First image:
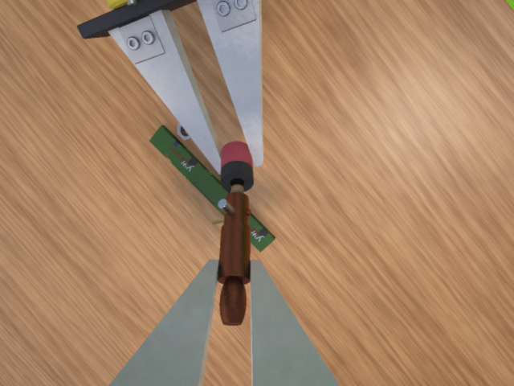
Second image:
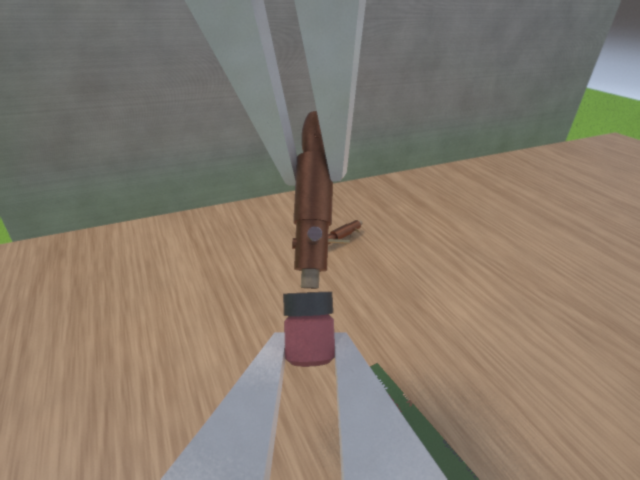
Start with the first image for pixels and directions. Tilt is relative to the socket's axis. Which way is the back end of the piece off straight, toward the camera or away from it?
Away from the camera, by 5°.
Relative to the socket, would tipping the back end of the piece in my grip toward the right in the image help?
Yes
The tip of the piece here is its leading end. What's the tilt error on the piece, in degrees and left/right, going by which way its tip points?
3° right
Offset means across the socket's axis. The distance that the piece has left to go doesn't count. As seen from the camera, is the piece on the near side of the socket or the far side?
far
